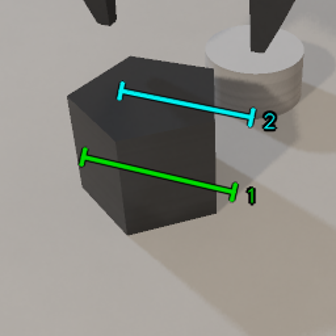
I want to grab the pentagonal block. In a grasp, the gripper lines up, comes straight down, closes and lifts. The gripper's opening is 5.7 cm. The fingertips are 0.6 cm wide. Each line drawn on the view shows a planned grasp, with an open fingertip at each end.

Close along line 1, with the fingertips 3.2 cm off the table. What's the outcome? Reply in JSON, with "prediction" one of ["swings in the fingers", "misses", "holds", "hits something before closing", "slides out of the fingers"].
{"prediction": "slides out of the fingers"}
